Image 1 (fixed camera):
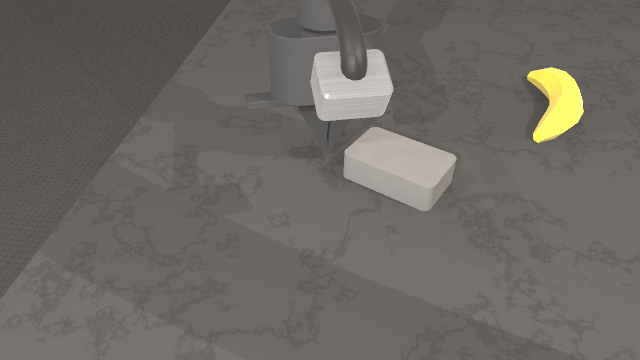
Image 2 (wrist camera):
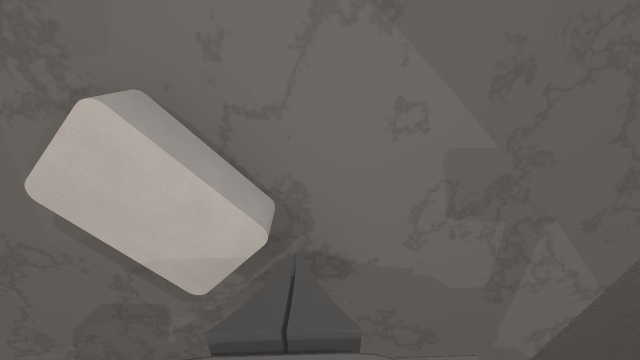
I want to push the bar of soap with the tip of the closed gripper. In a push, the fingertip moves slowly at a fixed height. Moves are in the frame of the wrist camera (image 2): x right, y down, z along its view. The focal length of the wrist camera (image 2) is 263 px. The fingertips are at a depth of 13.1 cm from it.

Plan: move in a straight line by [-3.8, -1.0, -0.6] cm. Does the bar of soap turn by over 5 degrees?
Yes.
